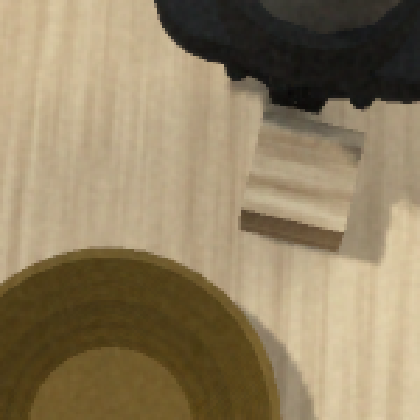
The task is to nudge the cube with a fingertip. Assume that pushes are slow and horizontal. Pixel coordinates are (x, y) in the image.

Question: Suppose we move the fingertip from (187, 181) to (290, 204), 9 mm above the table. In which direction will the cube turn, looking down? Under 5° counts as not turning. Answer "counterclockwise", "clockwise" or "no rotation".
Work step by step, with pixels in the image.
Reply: In the image, it goes mostly right.
The center of mass is at (301, 182). Projected to the push's height, it's at (300, 187).
The push's line passes below the center of mass.
Pushing right, below the center of mass, turns it counterclockwise.
Answer: counterclockwise
